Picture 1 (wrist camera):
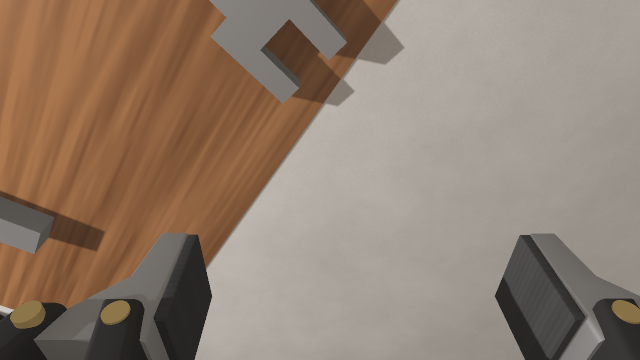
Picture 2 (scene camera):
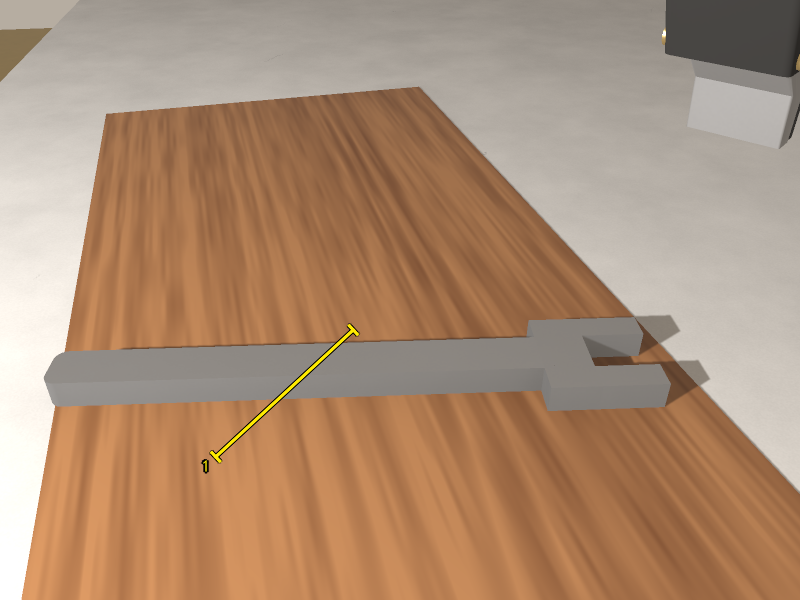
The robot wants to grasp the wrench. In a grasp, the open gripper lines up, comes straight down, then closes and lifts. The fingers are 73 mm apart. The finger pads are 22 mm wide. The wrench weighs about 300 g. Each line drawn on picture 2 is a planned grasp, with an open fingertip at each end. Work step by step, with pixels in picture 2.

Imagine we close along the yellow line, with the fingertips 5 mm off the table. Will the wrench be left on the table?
Open fingertips: (215, 456) and (353, 329)
Way in: clear.
The fingers overlap it by 5 mm from their tips.
Width at the pads: 35 mm
Once gripped, the pads press on it head-on.
Weight: about 300 g
Center of mass: (383, 368), 24 mm horizontally from the middle of where it's gripped
The pads can hold that.
Answer: No.
